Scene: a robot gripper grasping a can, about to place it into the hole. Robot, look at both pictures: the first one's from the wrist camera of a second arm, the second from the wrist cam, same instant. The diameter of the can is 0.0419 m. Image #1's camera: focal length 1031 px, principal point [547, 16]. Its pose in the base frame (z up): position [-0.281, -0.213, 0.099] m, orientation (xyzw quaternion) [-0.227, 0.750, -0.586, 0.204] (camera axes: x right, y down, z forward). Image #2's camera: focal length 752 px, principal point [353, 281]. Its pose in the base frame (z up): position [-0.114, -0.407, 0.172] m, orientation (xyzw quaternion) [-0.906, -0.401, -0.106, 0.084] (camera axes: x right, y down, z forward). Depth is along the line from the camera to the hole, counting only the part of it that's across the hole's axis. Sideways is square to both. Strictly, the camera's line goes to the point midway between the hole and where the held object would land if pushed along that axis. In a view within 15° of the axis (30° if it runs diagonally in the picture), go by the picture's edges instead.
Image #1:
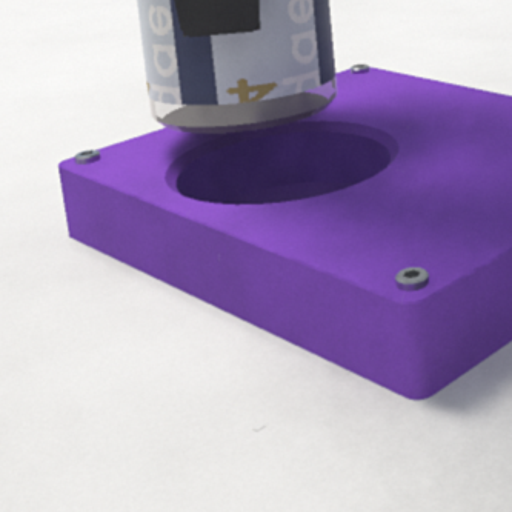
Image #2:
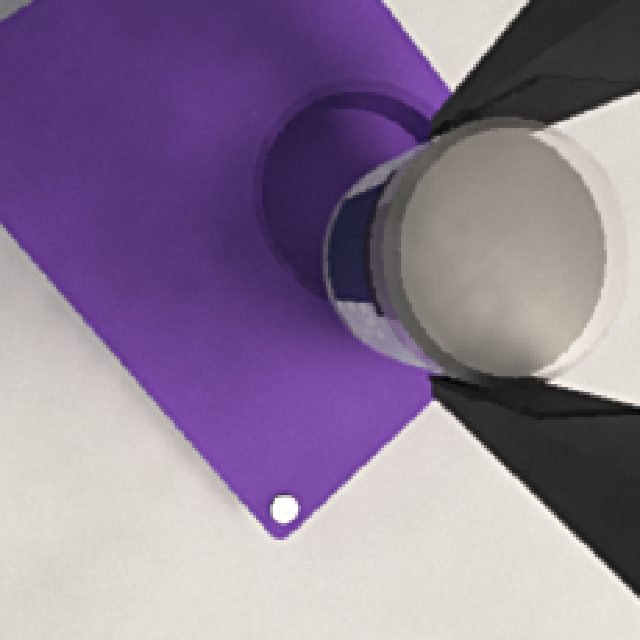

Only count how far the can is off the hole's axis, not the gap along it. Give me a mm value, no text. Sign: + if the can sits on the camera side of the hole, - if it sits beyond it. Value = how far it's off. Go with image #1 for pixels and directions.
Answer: -15.8
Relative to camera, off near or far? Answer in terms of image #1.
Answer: Far
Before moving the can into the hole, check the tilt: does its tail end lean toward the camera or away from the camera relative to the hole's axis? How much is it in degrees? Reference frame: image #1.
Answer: Away, 4°
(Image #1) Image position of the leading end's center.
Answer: [247, 110]
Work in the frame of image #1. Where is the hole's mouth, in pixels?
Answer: [284, 158]
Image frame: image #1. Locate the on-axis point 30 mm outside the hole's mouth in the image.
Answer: [271, 27]
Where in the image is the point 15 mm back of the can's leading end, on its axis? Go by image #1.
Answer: [240, 47]
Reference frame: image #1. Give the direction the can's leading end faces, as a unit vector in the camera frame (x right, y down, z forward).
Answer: [0.05, 0.98, 0.16]
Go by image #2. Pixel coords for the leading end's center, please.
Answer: [418, 260]
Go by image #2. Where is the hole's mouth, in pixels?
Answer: [369, 193]
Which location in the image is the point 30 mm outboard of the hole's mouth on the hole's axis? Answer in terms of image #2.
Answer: [416, 163]
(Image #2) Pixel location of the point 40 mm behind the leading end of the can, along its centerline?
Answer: [505, 253]
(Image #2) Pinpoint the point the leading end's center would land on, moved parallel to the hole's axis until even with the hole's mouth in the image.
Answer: [406, 263]
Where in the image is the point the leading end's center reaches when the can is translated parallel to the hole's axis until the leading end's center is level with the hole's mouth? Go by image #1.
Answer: [250, 140]
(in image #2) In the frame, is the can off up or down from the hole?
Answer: down
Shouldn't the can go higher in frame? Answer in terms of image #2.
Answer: Yes
